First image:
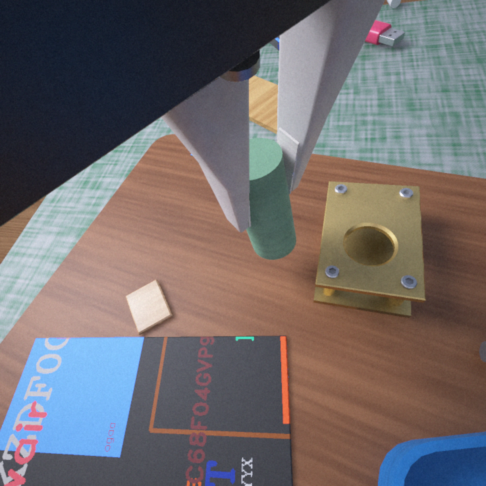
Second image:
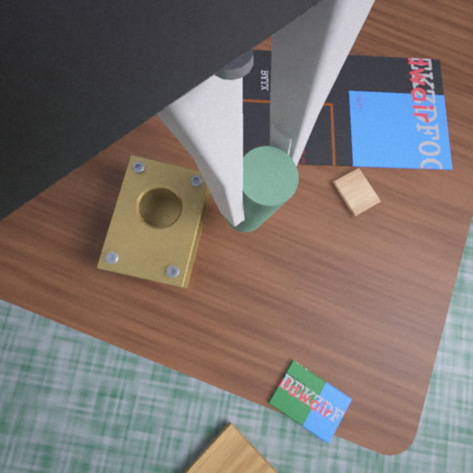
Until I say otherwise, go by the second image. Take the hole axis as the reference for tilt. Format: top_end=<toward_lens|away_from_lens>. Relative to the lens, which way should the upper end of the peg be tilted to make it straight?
top_end=away_from_lens

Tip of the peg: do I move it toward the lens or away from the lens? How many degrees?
Toward the lens, 3°

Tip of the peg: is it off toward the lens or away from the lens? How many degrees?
Away from the lens, 3°

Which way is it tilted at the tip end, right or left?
left

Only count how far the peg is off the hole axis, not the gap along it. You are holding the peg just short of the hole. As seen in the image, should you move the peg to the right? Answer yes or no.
No

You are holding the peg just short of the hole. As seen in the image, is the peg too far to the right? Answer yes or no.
Yes

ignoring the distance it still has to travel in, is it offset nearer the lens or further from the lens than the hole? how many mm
nearer the lens, 10.6 mm
